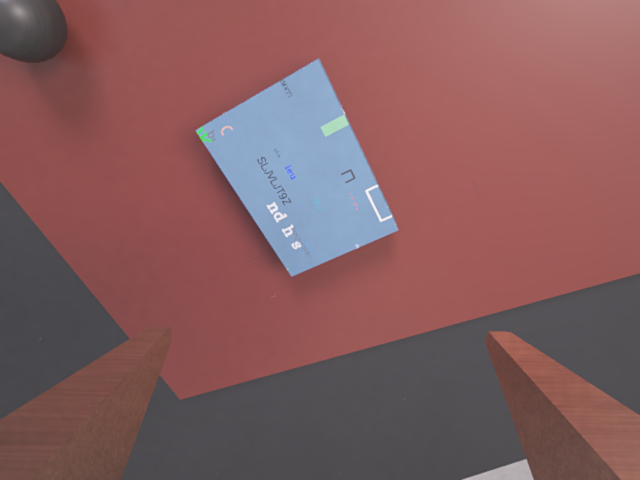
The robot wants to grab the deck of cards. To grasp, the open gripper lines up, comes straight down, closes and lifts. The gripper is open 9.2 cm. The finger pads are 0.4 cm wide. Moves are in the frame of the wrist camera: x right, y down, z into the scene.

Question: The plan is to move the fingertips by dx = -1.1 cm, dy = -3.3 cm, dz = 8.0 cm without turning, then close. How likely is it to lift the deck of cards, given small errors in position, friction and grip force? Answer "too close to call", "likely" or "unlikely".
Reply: unlikely

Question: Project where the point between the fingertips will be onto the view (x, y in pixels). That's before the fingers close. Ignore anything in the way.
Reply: (303, 229)

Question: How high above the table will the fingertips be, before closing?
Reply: 0.7 cm

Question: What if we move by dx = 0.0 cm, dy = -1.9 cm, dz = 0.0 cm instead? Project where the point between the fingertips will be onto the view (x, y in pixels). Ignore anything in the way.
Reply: (327, 267)

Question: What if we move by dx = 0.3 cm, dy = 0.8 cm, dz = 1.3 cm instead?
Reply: (336, 348)

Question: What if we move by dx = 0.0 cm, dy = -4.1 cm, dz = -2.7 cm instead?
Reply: (330, 180)

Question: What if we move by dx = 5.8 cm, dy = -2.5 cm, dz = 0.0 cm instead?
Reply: (525, 248)

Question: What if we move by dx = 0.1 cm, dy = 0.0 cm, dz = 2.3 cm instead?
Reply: (328, 316)

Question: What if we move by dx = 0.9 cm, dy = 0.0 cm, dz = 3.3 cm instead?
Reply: (348, 311)

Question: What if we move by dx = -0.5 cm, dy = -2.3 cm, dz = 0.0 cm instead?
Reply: (309, 256)
